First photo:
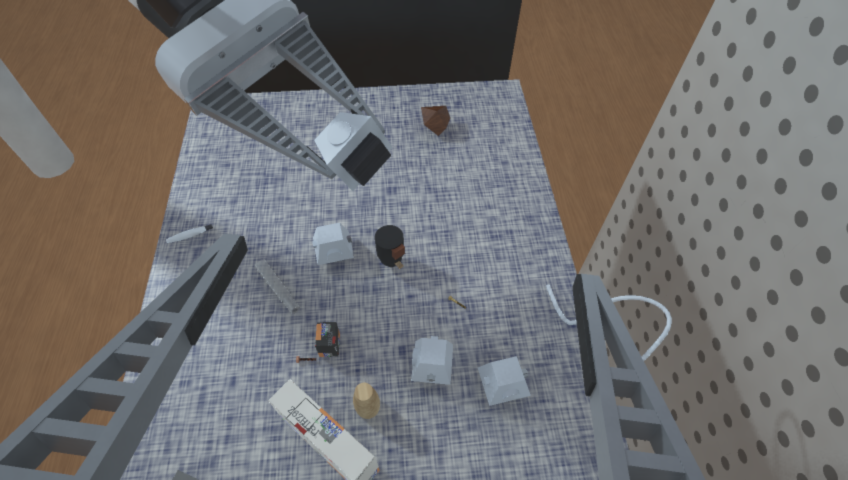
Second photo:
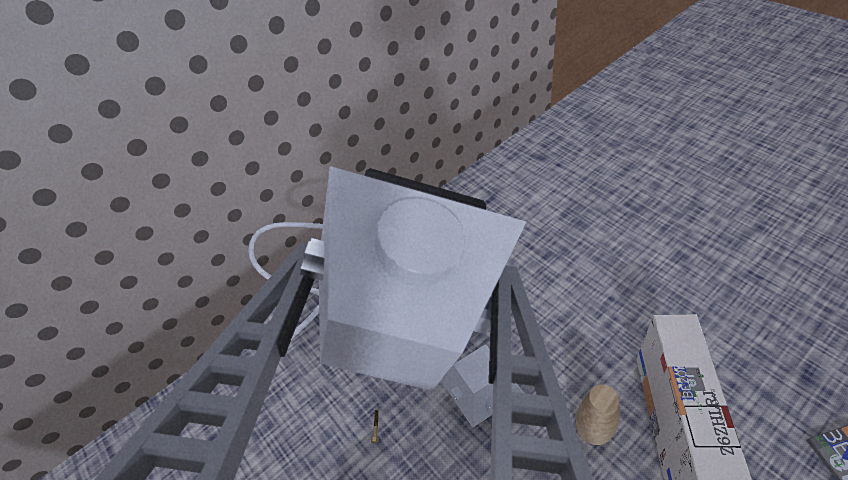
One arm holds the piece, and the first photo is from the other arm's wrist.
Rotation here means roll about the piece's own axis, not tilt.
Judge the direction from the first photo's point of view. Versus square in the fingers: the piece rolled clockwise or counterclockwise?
Counterclockwise
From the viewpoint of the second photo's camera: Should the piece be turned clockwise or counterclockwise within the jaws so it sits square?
Counterclockwise
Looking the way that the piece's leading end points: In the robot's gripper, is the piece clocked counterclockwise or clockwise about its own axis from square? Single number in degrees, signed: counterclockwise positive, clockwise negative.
-13
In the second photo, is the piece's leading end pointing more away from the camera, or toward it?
Away
